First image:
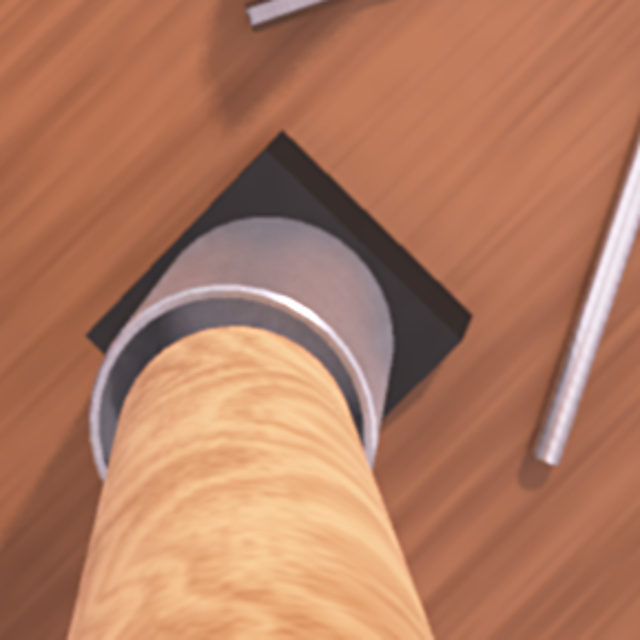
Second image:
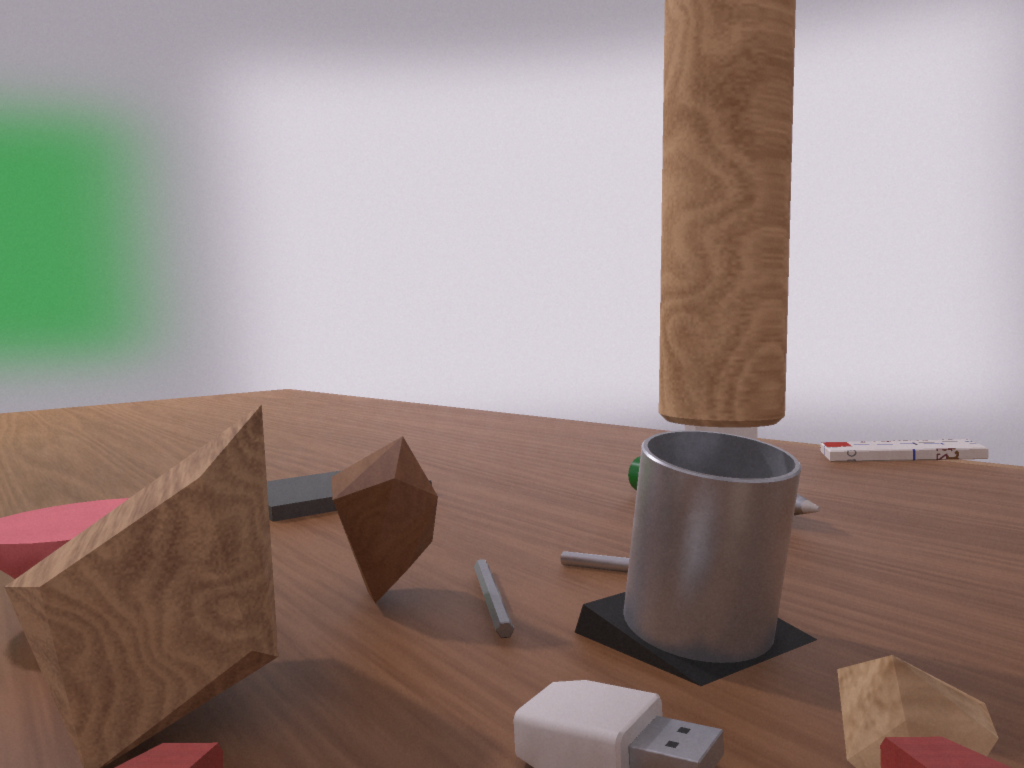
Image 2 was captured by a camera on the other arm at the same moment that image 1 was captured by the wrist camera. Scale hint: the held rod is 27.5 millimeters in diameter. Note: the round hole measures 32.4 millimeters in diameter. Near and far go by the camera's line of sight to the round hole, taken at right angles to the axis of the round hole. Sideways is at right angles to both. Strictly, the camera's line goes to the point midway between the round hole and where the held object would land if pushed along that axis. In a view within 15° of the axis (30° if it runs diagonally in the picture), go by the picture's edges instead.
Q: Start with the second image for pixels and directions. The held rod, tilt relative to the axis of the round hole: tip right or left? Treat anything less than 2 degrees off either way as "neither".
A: right

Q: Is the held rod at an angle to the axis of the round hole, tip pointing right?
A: yes

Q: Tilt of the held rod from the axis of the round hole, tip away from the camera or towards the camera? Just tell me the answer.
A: towards

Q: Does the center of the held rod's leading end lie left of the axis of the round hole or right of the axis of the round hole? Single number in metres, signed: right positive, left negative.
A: -0.001

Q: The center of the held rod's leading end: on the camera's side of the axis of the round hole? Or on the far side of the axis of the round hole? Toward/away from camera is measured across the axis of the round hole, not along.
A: far side
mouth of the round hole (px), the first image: (230, 430)
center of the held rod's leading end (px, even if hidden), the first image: (235, 443)
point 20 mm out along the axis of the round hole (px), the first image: (204, 488)
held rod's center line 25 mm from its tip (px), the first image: (238, 499)
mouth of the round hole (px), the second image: (720, 453)
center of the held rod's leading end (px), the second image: (720, 420)
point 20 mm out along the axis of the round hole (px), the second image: (731, 366)
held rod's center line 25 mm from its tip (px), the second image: (722, 308)
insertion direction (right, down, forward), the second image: [-0.07, 0.97, 0.24]
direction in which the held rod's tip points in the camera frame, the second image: [0.00, 1.00, 0.08]
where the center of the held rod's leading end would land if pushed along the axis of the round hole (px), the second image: (716, 450)
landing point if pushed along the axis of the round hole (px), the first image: (243, 424)

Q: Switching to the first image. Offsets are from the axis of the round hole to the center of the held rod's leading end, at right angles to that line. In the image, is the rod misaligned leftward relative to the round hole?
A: No

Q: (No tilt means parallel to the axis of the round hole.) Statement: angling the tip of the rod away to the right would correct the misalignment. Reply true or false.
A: true

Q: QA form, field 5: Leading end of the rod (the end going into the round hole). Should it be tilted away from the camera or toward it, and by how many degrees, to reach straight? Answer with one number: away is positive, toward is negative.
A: -8.6°

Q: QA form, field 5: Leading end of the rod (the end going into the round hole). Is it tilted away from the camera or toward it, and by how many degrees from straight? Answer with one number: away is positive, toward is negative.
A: 8.6°
